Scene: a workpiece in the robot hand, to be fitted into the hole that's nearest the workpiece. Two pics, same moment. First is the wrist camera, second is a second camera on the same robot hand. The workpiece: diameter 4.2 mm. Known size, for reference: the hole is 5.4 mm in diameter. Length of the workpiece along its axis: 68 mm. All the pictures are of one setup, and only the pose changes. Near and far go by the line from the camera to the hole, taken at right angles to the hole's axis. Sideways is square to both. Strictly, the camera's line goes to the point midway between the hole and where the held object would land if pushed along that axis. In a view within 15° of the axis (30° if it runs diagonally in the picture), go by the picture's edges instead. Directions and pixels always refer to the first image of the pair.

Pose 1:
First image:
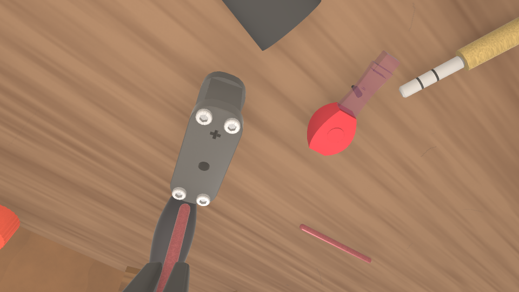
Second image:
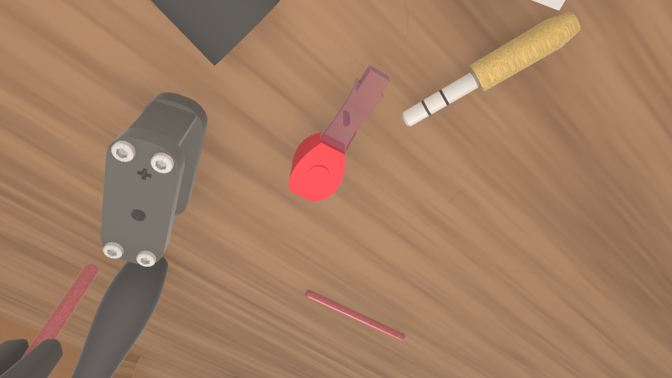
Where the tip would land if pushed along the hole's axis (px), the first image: [196, 165]

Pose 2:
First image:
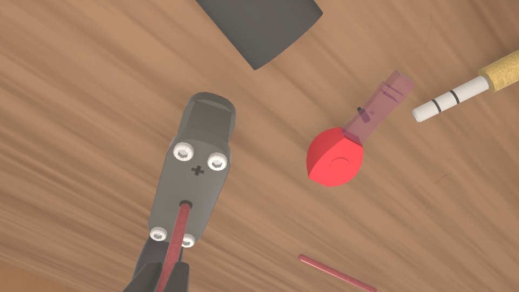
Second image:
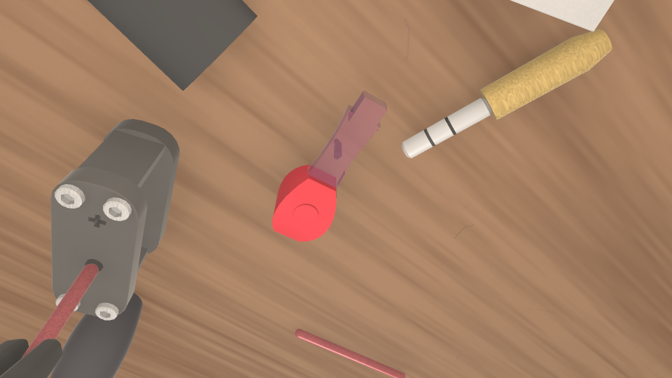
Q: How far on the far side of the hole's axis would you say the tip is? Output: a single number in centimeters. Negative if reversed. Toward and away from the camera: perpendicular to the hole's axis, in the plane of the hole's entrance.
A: 0.00
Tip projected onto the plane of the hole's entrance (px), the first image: [185, 204]

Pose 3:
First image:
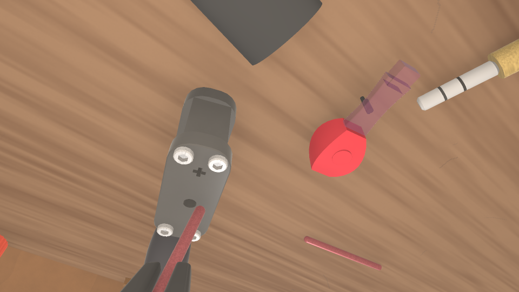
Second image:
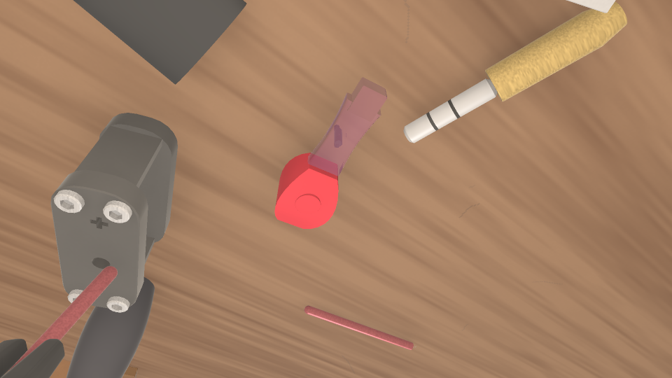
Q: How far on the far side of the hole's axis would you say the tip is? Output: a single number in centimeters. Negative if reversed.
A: -0.17
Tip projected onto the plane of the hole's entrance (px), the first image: [202, 202]

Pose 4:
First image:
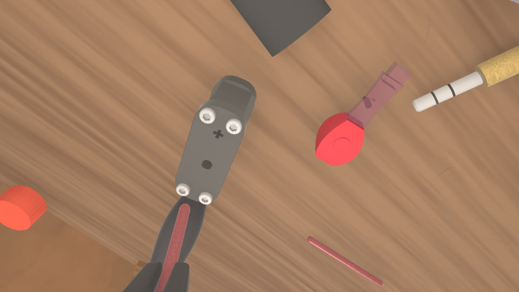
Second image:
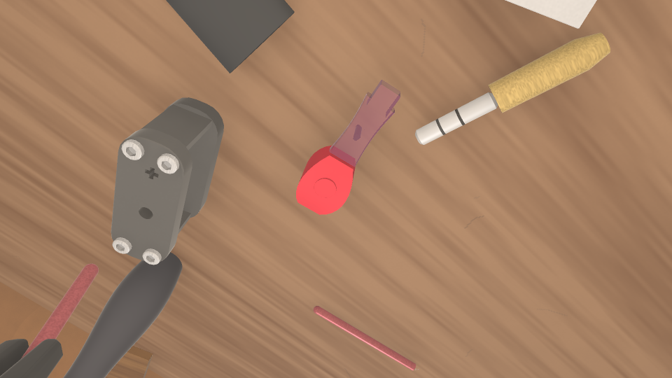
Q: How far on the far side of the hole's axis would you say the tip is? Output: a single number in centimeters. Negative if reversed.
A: -0.12
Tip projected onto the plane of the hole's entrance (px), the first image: [206, 162]

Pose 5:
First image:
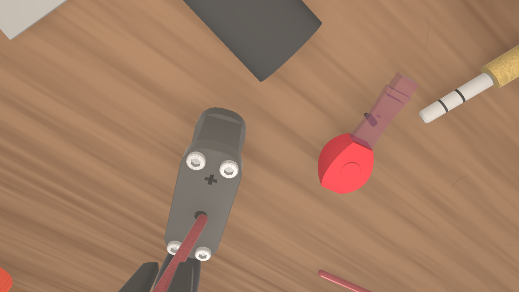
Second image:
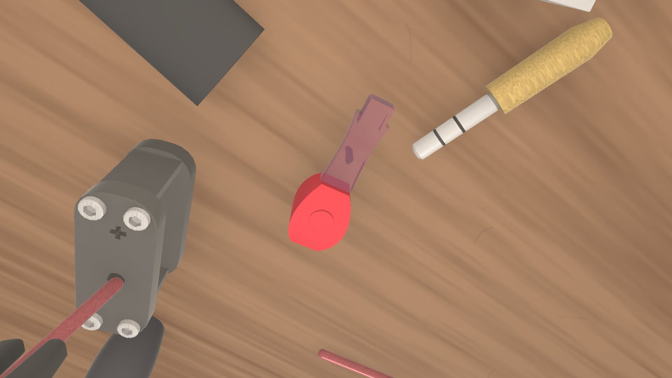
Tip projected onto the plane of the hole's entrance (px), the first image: [204, 216]

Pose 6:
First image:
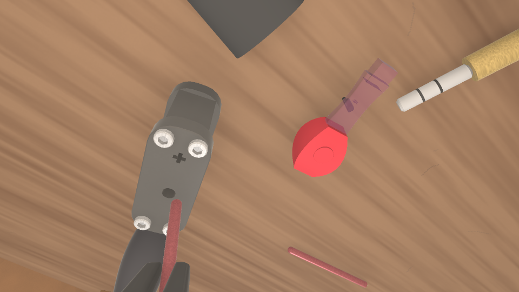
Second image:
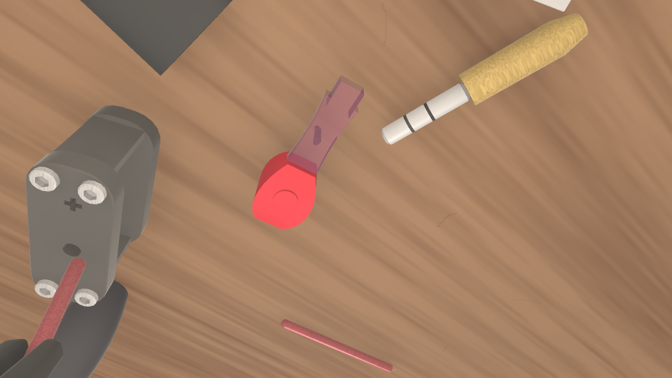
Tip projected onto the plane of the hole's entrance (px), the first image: [178, 194]
